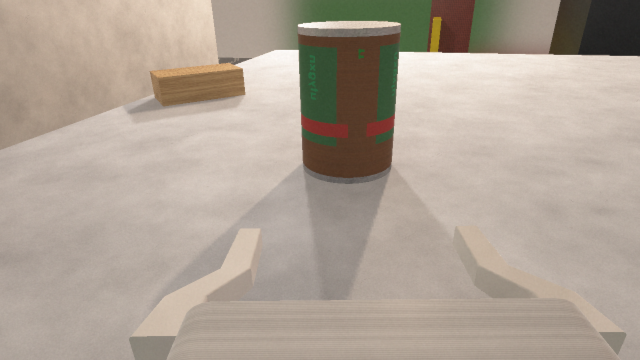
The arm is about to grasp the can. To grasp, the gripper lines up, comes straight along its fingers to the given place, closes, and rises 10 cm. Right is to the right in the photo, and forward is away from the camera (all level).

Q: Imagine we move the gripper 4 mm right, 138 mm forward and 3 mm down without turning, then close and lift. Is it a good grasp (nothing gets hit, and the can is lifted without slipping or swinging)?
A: No

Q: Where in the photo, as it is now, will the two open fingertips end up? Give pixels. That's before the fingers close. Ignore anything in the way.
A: (292, 136) and (401, 134)
